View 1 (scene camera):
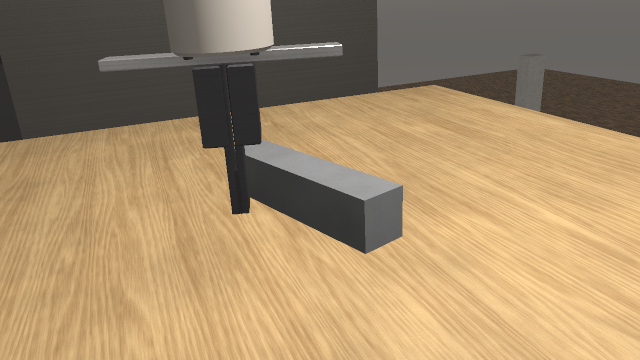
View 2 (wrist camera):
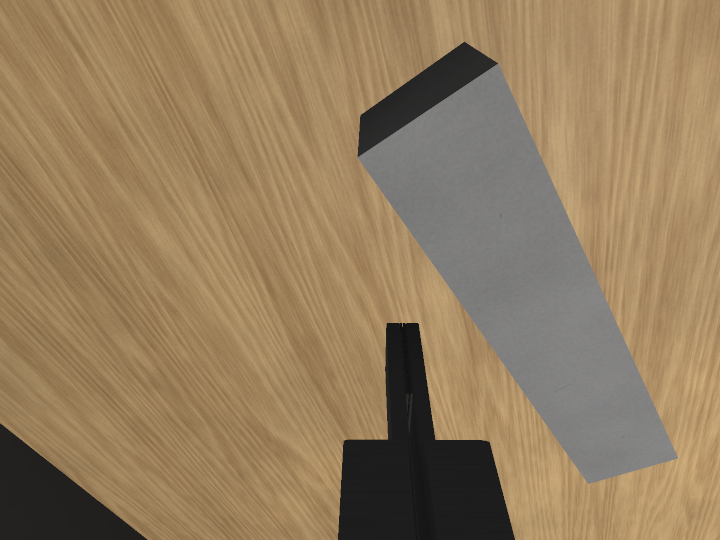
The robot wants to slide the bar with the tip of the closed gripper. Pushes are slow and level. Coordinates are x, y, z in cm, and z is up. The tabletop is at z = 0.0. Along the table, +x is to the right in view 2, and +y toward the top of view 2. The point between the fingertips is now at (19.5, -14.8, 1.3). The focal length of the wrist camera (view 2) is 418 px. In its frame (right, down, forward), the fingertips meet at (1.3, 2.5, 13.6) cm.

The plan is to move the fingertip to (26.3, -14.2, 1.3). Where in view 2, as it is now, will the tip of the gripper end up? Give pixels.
(619, 335)

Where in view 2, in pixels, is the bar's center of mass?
(538, 307)

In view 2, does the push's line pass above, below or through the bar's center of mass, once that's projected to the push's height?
Below it

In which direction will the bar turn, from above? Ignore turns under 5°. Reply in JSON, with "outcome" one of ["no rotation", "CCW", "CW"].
{"outcome": "CCW"}

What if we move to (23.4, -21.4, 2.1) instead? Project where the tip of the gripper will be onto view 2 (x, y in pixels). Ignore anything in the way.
(490, 480)

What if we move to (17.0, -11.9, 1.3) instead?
(318, 274)
